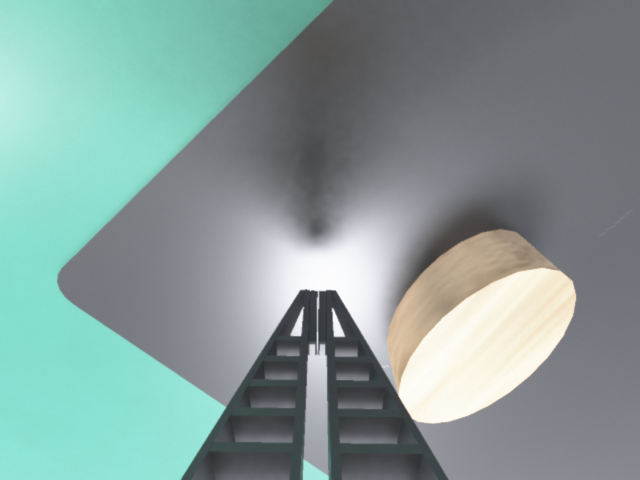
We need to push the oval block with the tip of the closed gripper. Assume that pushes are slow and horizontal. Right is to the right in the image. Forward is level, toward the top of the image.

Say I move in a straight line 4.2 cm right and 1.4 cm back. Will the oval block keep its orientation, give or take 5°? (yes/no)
yes

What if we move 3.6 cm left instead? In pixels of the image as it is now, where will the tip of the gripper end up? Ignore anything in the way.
[200, 295]

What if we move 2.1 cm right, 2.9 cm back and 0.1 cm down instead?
[376, 358]

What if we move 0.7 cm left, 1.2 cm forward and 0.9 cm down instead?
[294, 248]

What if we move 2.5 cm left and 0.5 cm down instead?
[240, 286]
